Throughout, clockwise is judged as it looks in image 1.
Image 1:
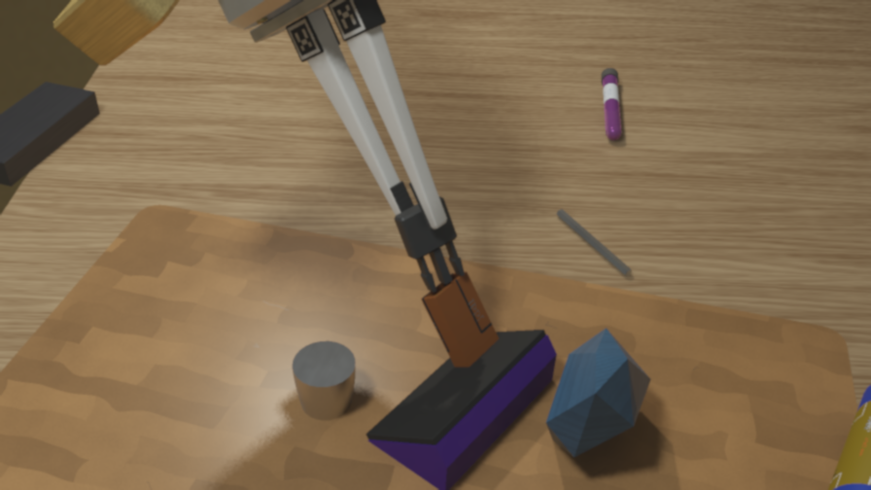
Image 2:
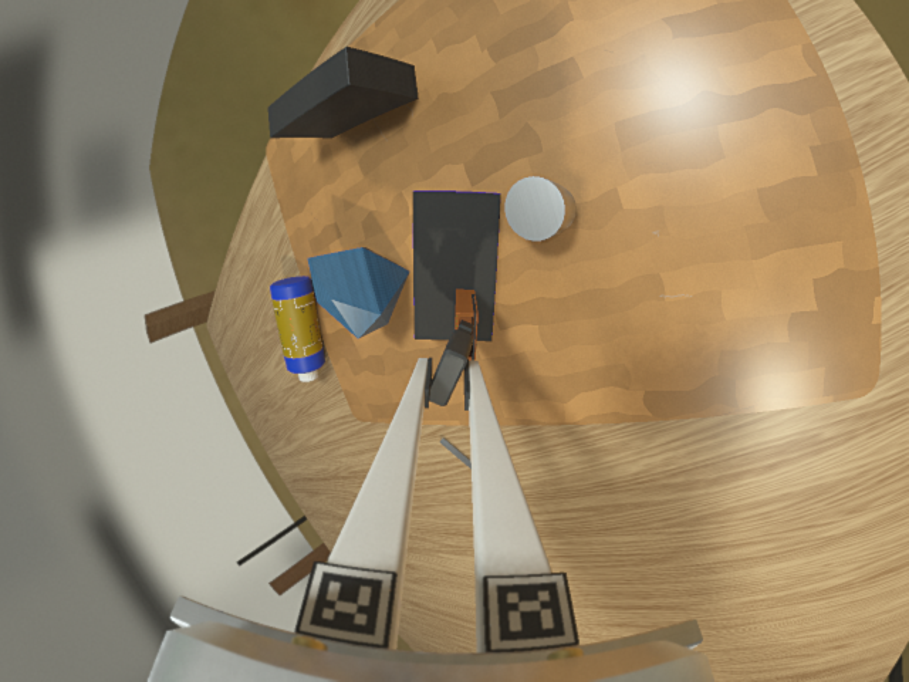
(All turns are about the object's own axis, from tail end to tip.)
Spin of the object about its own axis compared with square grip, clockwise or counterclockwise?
clockwise
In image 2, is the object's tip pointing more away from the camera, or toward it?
away
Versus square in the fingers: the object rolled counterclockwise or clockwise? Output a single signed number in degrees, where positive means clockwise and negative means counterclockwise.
18
